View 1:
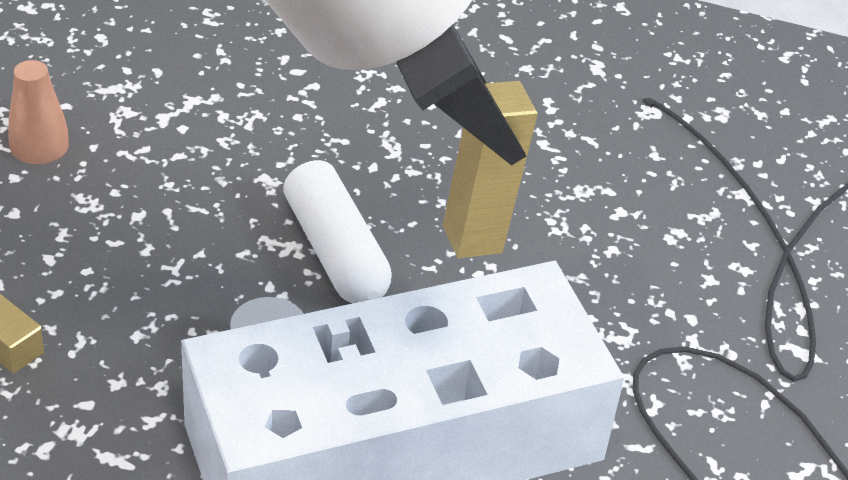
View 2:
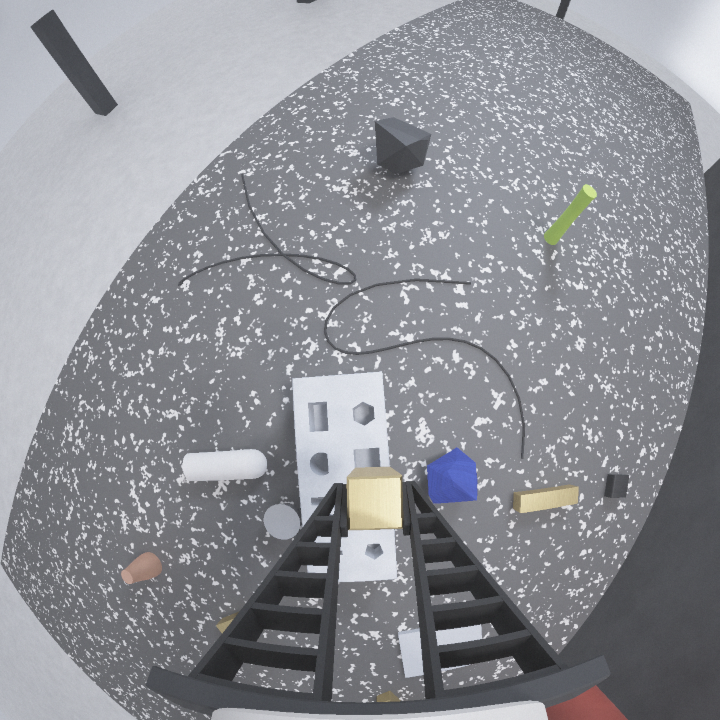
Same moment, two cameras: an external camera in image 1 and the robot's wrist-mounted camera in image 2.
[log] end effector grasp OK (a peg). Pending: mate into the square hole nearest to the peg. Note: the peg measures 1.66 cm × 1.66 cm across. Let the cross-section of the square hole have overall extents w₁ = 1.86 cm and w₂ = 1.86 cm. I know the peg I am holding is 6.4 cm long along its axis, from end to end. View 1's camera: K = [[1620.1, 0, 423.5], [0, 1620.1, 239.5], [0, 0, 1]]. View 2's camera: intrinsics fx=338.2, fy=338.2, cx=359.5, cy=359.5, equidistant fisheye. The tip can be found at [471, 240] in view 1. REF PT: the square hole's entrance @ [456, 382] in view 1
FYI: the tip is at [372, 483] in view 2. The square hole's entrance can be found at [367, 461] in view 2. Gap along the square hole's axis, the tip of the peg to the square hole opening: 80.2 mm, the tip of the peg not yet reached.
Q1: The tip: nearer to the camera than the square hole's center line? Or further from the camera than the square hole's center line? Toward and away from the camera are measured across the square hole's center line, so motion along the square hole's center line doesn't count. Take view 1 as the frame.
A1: Nearer
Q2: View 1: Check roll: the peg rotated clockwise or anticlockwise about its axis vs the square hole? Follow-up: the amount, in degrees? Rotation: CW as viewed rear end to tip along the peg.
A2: 2.6° clockwise
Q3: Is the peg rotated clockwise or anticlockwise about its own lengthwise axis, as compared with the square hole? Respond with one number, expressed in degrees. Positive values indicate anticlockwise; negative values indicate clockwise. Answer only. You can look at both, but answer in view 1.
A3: -2.6
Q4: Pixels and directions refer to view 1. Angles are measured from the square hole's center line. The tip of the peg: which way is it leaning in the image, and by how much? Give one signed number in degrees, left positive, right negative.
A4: 3.9°
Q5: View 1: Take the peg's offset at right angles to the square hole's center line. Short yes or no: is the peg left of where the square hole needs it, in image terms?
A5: Yes
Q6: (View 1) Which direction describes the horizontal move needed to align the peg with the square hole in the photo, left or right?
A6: Right
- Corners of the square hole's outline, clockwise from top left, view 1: [425, 370], [470, 359], [488, 394], [442, 405]
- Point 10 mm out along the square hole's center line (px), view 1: [459, 365]
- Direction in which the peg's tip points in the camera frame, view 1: [-0.15, 0.72, 0.68]
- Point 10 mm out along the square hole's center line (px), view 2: [367, 462]
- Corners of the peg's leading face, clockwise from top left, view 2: [356, 468], [388, 467], [389, 498], [357, 499]
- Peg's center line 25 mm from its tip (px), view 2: [373, 489]
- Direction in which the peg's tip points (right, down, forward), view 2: [0.03, 0.27, 0.96]
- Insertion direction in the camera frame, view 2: [0.04, 0.20, 0.98]
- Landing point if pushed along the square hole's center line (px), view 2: [372, 465]
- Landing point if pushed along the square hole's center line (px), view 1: [451, 391]
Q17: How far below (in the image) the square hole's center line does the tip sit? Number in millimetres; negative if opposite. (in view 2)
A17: 3
